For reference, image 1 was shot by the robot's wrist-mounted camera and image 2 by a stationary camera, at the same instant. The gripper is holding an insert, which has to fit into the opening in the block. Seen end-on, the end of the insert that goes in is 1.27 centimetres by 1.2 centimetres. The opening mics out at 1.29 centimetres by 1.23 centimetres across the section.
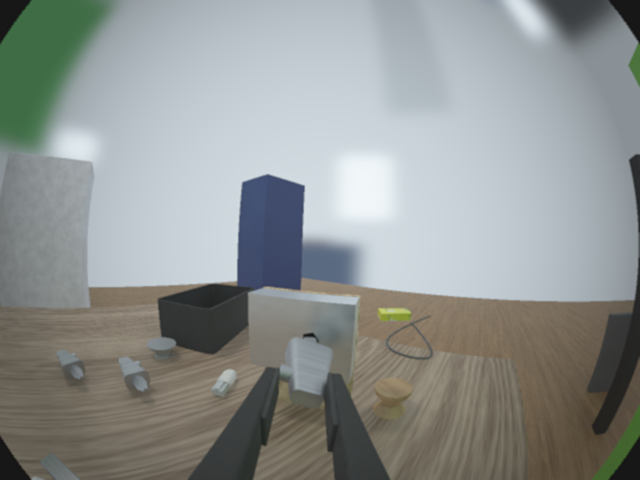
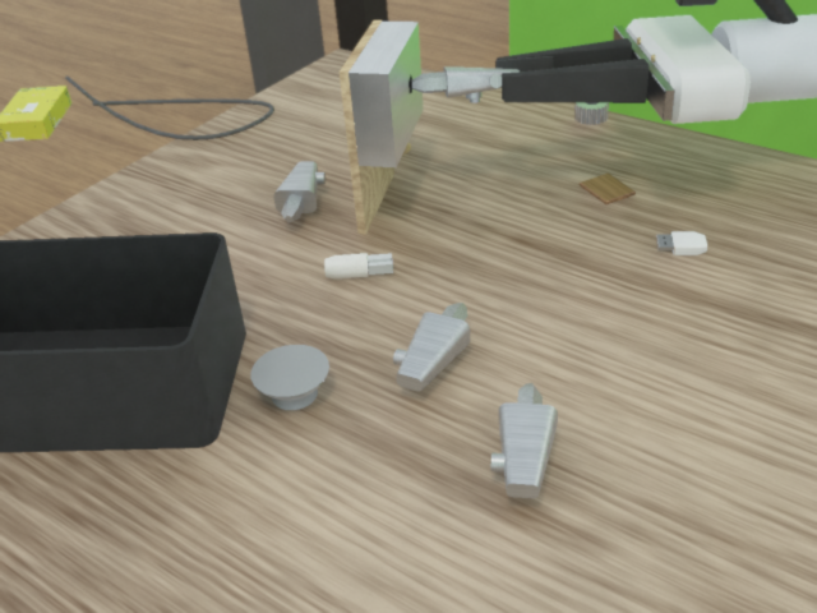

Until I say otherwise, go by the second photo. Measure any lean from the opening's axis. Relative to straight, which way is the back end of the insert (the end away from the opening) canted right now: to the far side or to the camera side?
Far side
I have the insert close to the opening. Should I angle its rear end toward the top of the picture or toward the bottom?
Bottom
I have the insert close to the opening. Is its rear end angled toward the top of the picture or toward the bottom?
Top
